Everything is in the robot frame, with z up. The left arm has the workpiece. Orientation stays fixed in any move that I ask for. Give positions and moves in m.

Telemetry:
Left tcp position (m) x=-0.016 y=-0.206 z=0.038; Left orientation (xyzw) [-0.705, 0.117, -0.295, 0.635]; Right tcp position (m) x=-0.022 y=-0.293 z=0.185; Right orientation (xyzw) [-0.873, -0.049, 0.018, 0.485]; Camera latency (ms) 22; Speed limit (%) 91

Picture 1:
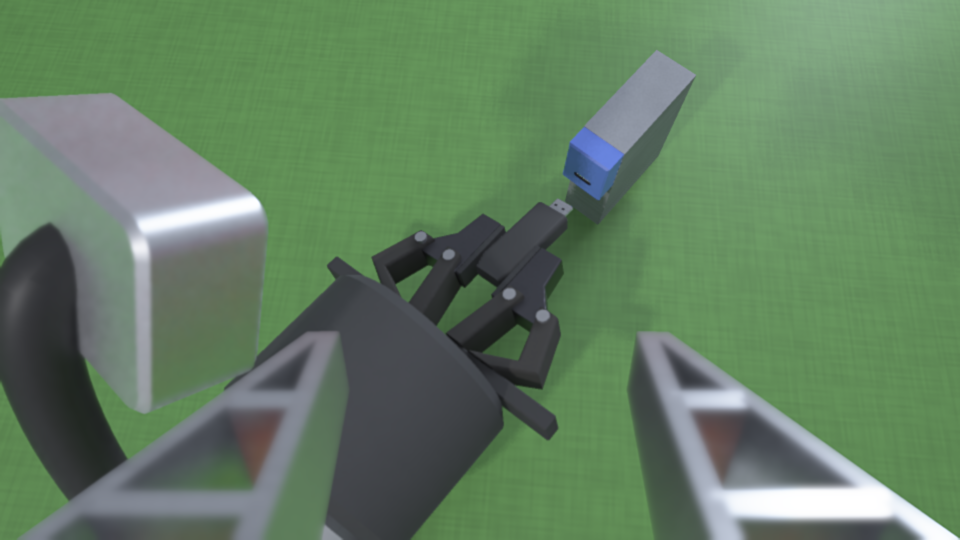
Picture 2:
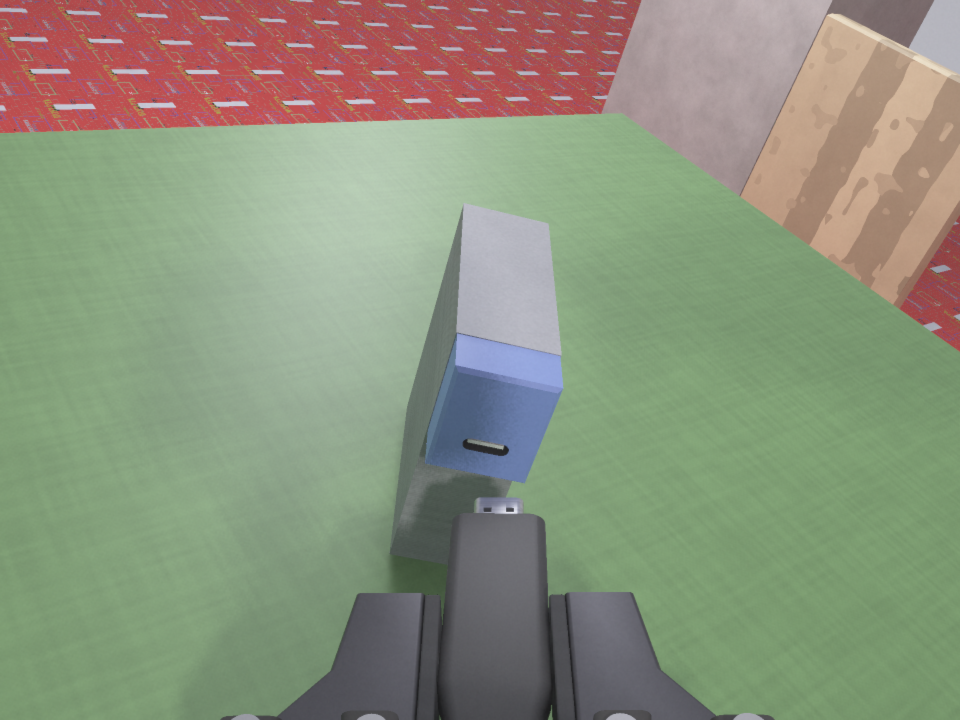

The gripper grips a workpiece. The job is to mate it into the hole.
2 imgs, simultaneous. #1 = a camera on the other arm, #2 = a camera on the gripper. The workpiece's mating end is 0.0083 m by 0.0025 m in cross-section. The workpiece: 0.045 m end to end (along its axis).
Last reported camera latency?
22 ms
